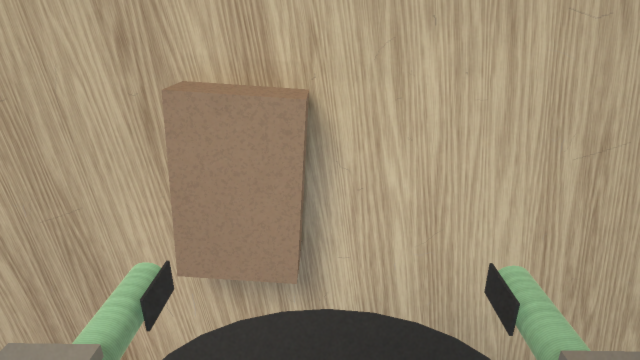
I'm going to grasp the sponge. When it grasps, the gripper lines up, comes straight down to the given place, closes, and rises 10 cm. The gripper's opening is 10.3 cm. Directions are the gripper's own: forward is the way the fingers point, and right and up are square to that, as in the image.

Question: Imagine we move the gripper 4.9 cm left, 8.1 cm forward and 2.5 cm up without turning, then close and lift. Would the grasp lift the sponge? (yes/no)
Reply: no
